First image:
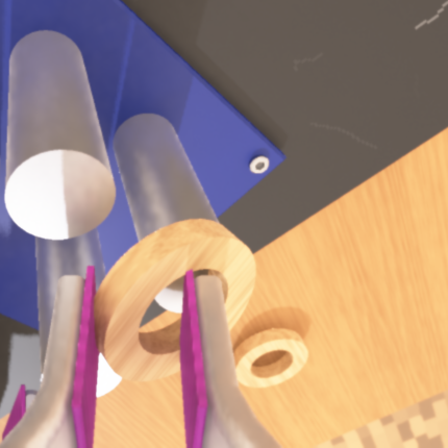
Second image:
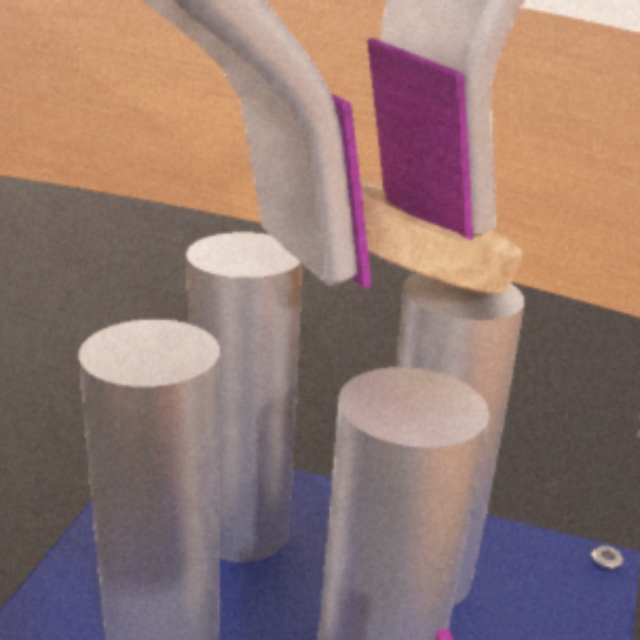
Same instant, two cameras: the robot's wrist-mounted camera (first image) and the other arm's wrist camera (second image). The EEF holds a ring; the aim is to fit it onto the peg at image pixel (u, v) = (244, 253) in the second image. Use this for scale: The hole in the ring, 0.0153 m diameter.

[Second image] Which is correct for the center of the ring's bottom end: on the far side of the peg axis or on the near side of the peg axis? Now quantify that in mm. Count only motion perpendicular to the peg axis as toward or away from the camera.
Near side, 7.1 mm
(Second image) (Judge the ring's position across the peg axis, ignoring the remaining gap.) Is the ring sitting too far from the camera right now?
No
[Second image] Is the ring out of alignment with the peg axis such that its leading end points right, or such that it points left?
Left
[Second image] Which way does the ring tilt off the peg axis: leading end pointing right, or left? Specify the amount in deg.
Left, 17 degrees
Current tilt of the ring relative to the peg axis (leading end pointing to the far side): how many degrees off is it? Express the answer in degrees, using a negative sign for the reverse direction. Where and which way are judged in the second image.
-11
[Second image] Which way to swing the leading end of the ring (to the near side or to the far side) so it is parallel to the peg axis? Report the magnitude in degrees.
Far side, 11 degrees
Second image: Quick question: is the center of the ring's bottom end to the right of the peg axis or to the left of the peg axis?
Right
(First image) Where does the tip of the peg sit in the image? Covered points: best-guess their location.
(61, 197)
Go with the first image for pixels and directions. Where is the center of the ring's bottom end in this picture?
(166, 291)
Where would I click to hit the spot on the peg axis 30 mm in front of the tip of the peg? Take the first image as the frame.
(83, 393)
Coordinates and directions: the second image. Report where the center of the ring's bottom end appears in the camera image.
(406, 248)
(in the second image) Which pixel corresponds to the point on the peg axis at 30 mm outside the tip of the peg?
(245, 19)
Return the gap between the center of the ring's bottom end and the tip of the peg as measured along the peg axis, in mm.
4.9 mm
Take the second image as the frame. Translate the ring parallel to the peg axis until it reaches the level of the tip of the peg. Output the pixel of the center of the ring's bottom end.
(402, 286)
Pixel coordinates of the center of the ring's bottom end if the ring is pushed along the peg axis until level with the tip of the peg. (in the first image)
(159, 268)
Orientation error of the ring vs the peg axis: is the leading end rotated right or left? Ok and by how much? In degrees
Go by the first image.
Left, 20 degrees
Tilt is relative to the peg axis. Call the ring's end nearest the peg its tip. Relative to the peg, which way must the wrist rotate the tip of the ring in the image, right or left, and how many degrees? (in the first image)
Right, 20 degrees
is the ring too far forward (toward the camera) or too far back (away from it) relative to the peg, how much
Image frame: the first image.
too far back, 17.4 mm
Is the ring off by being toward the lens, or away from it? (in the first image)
Away from the lens, 17.4 mm.
